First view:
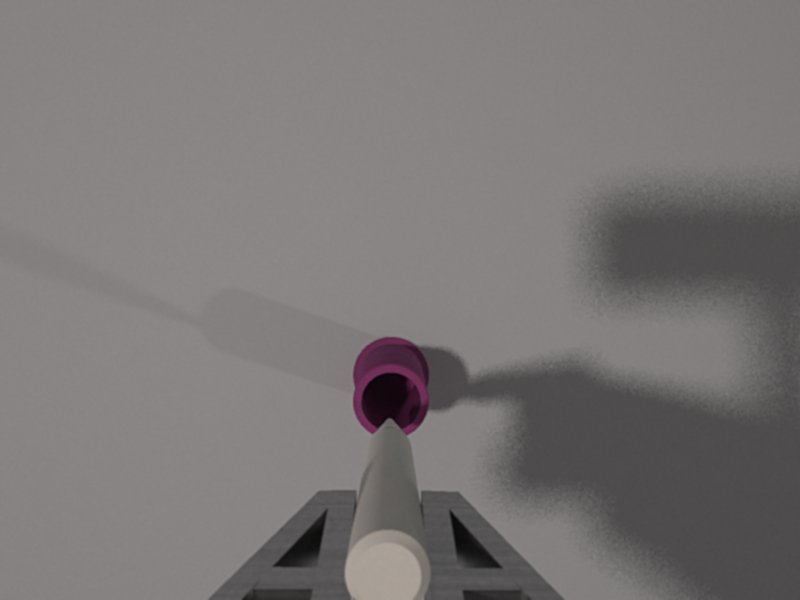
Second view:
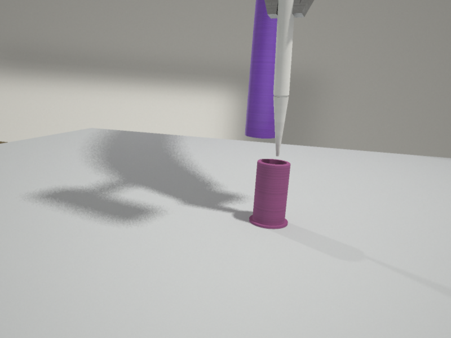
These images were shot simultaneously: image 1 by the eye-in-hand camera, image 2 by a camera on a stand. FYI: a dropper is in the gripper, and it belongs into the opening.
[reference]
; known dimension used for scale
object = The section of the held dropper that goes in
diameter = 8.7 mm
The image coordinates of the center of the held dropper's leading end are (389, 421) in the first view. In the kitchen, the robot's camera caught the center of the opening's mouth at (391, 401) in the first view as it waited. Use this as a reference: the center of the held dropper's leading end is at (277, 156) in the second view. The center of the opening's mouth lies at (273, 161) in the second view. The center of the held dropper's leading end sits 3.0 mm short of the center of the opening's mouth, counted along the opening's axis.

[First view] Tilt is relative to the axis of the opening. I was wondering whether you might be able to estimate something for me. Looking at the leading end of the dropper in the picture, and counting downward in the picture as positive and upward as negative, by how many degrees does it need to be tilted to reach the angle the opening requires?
-6°
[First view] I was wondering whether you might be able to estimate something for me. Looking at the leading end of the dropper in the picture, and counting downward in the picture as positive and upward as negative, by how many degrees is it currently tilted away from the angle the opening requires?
+6°
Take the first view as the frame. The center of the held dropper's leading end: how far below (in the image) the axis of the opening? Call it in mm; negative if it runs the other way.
+4.4
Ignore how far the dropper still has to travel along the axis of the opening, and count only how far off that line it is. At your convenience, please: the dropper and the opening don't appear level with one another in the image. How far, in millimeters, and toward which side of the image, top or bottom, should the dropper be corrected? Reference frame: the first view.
Toward the top, 4.4 mm
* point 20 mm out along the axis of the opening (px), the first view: (390, 422)
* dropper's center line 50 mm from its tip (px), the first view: (389, 465)
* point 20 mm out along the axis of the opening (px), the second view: (277, 128)
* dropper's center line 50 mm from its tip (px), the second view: (282, 69)
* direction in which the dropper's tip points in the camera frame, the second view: [-0.01, 0.95, 0.30]
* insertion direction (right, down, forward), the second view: [-0.06, 0.98, 0.21]
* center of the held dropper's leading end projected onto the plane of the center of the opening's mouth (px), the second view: (277, 160)
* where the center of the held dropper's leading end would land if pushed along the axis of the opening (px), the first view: (389, 418)
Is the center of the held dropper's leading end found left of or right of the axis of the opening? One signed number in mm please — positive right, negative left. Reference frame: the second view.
+1.8
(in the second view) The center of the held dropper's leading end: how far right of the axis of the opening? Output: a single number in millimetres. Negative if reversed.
+1.8
